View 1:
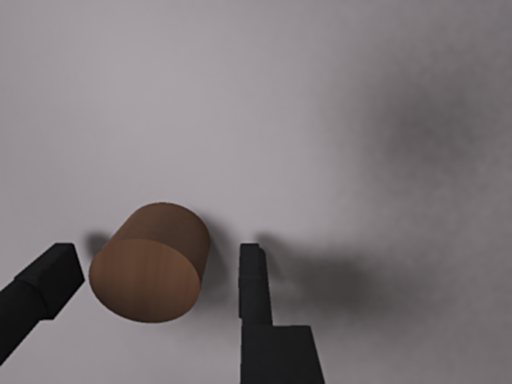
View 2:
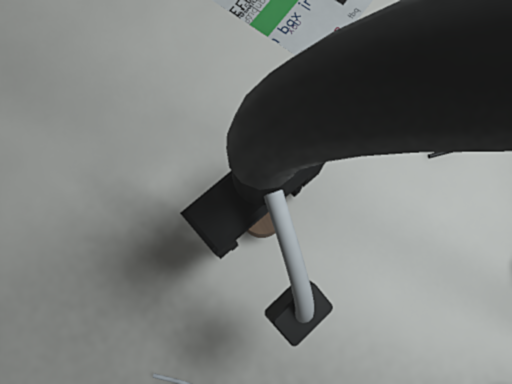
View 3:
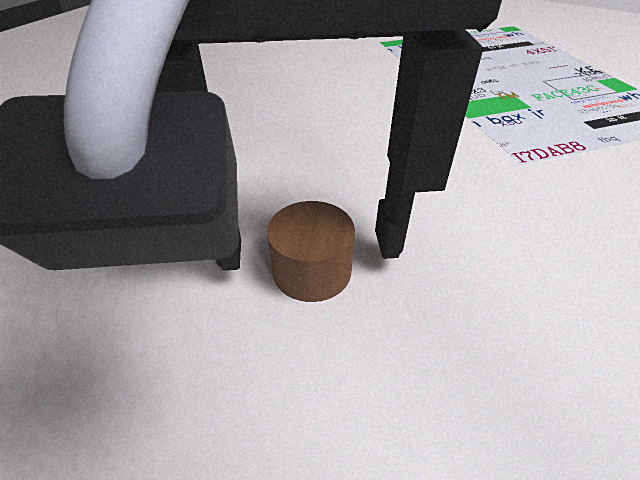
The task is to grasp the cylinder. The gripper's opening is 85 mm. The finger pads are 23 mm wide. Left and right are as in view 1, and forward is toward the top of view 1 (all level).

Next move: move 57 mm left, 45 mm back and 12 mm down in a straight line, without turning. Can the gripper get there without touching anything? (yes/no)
no
